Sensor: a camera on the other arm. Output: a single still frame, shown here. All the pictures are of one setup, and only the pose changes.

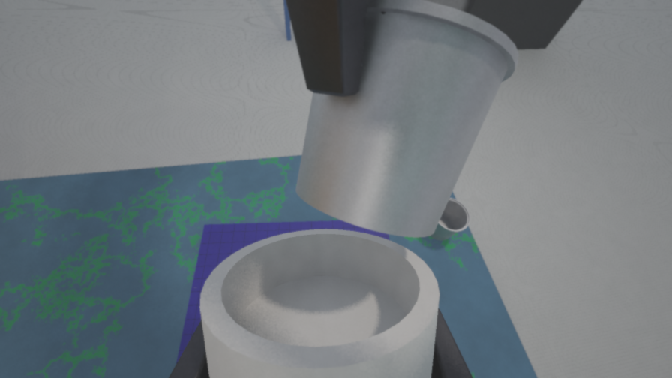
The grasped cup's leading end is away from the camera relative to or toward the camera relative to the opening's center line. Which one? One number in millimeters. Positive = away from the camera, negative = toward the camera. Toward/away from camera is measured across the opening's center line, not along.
9

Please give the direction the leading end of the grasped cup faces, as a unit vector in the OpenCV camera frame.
[-0.26, 0.94, 0.20]

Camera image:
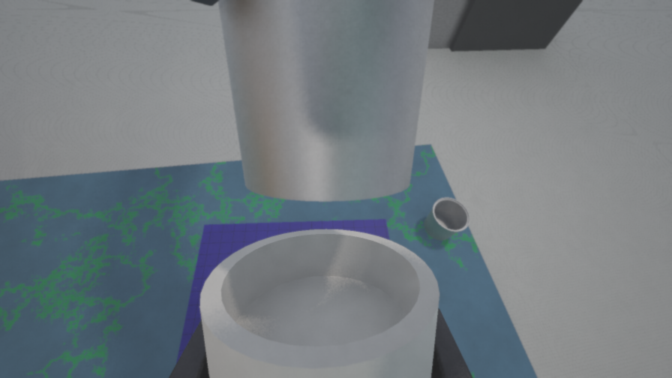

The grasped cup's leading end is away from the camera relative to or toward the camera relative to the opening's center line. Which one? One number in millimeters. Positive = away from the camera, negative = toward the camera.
2

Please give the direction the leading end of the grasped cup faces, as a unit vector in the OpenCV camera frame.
[0.00, 0.97, 0.23]

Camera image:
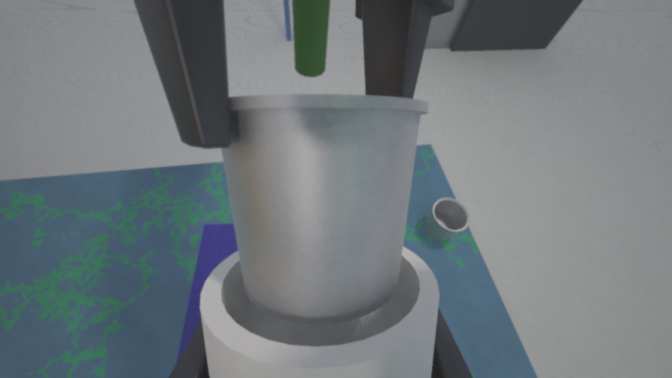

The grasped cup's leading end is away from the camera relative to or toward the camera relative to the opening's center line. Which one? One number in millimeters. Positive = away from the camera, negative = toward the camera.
0

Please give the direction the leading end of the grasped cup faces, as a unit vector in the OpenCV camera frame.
[0.00, 0.97, 0.23]

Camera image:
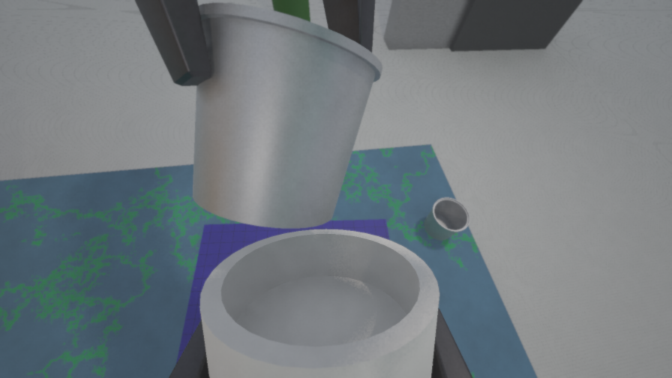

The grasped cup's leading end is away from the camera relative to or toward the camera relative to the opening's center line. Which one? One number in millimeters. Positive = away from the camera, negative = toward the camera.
15

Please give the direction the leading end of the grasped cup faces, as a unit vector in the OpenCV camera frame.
[-0.22, 0.95, 0.21]

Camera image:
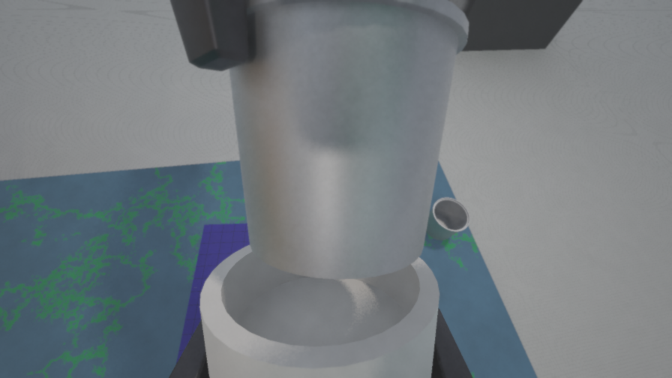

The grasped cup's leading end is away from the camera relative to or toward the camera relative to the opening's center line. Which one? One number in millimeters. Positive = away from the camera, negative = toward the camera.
-5

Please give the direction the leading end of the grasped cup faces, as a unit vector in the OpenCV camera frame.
[-0.02, 0.98, 0.21]

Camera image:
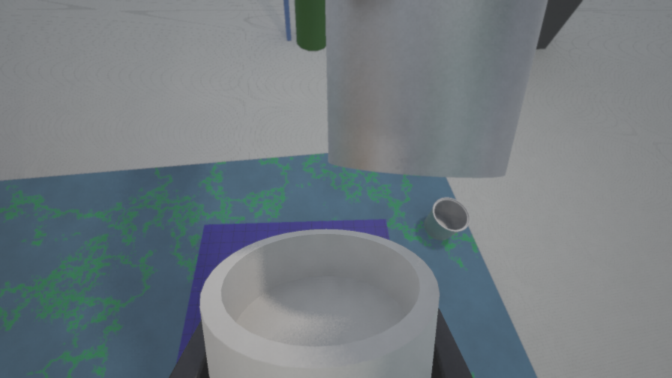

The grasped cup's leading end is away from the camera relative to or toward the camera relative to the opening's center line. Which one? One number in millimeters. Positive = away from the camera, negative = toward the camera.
3

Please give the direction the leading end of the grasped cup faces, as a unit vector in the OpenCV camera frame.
[-0.05, 0.98, 0.18]

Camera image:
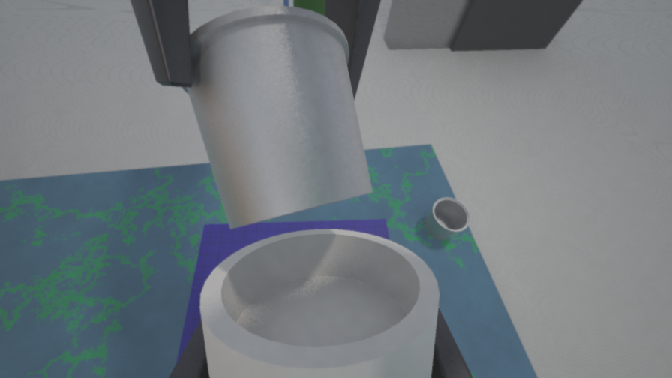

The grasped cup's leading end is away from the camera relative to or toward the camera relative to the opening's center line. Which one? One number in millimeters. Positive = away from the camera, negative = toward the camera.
8

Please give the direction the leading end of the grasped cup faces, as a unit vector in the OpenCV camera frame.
[0.25, 0.97, -0.05]

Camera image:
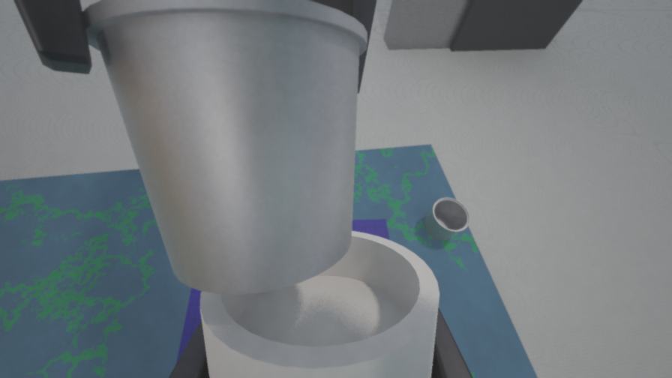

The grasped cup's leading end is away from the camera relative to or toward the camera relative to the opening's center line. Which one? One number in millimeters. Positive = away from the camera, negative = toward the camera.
-3

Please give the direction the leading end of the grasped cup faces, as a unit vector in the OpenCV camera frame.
[0.04, 0.96, 0.27]
